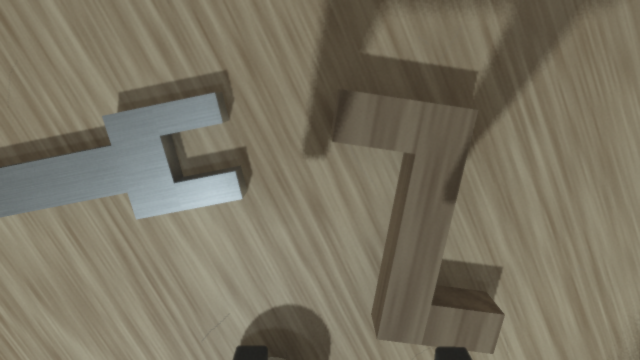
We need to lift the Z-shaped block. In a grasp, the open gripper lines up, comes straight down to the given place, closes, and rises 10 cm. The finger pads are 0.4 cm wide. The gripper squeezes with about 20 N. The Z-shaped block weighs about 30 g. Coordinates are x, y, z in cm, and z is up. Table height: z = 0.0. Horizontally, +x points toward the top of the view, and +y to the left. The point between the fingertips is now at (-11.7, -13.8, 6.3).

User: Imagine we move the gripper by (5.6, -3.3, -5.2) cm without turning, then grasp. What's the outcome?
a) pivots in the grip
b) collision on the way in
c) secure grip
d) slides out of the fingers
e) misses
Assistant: b

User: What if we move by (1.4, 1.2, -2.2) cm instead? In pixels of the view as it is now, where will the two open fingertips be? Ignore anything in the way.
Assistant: (237, 270) and (378, 271)

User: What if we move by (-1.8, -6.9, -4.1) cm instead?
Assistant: (461, 323) and (576, 324)

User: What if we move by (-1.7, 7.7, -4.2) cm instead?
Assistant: (85, 320) and (201, 321)
